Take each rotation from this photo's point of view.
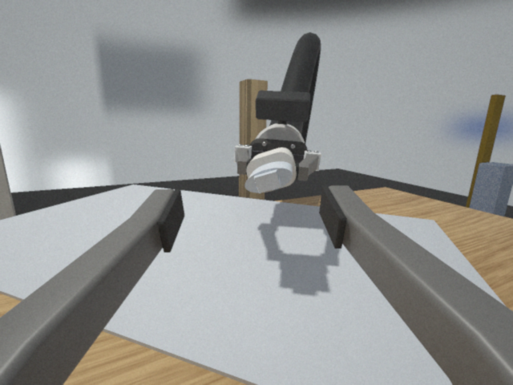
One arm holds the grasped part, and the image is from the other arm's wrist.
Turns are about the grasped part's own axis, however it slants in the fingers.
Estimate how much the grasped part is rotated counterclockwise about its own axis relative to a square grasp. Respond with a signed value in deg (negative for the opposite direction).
22
